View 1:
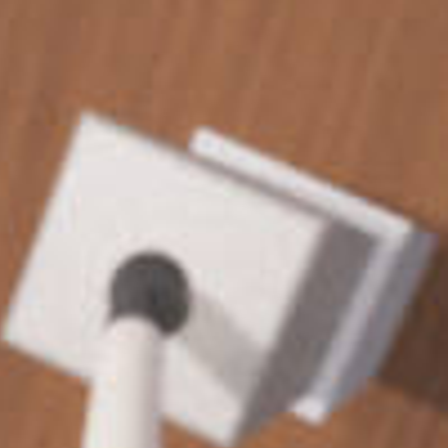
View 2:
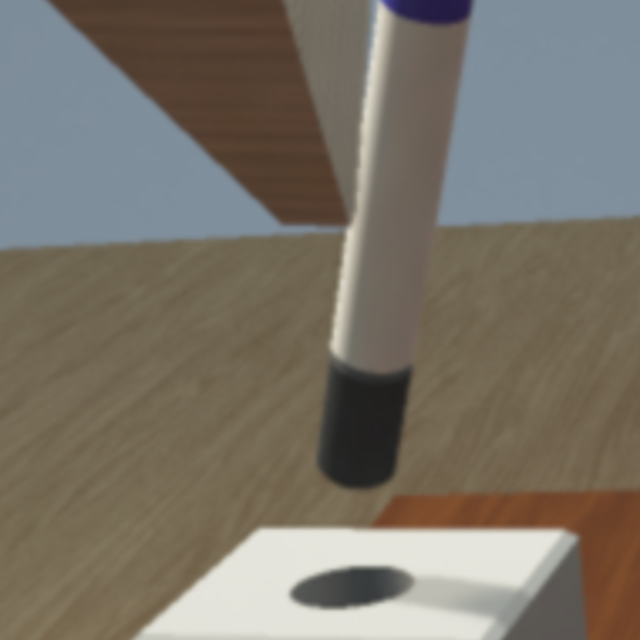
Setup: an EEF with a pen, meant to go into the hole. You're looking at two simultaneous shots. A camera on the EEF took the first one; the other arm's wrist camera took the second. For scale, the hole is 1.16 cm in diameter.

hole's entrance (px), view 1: (150, 296)
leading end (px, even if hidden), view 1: (138, 305)
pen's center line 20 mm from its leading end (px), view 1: (130, 376)
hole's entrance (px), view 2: (352, 586)
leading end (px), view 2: (354, 473)
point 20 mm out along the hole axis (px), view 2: (326, 374)
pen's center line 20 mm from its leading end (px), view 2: (383, 282)
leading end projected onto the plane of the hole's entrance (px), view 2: (368, 587)
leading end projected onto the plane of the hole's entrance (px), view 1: (160, 303)
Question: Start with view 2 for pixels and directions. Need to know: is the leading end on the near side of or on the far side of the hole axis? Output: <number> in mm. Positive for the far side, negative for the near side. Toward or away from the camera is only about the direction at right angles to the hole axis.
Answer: -1
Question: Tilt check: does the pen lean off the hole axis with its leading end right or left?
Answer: left
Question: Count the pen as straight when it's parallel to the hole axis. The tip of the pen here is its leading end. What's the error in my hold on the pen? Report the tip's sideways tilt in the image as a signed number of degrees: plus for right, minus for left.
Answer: -12°
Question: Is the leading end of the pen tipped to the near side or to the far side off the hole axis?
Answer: far side
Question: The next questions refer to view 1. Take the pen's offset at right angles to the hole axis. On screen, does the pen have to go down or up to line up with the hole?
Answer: Up
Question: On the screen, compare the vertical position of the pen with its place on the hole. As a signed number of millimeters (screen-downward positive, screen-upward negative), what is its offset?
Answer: +1 mm
